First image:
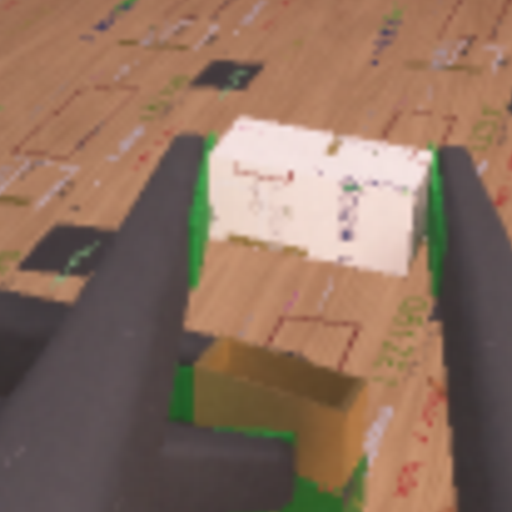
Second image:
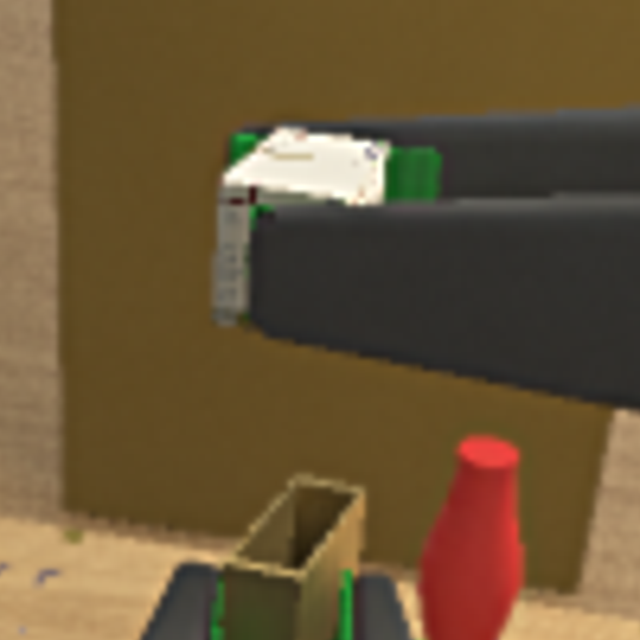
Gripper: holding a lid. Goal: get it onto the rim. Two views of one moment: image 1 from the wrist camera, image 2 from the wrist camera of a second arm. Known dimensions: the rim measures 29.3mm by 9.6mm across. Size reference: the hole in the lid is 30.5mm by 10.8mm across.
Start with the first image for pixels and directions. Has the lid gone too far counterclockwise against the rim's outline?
Yes
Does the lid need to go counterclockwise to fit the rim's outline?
No
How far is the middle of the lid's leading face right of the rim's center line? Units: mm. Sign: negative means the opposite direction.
5.6
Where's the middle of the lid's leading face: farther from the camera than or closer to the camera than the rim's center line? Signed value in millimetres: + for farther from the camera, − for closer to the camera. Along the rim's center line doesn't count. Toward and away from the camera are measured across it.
1.5
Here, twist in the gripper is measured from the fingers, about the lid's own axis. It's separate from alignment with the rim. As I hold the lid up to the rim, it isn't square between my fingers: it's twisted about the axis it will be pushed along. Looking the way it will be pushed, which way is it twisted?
Clockwise
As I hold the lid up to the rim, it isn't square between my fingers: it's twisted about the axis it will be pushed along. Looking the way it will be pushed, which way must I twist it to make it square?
Counterclockwise
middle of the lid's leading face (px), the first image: [319, 236]
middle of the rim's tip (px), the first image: [281, 372]
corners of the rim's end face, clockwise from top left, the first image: [220, 333], [368, 379], [347, 414], [193, 365]
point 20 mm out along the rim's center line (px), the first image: [284, 278]
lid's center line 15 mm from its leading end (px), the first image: [323, 157]
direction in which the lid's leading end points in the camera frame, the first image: [-0.09, 0.88, 0.47]
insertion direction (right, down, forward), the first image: [-0.09, 0.88, 0.47]
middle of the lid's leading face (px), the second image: [299, 293]
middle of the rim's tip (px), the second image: [299, 523]
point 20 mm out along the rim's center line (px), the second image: [312, 371]
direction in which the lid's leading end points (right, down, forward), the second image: [-0.12, 0.89, 0.45]
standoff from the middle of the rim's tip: 27.7 mm
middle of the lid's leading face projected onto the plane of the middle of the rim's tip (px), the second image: [282, 504]
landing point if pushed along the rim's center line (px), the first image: [313, 367]
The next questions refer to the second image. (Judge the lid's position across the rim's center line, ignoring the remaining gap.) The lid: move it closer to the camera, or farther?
Closer
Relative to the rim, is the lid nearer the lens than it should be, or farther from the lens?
Farther
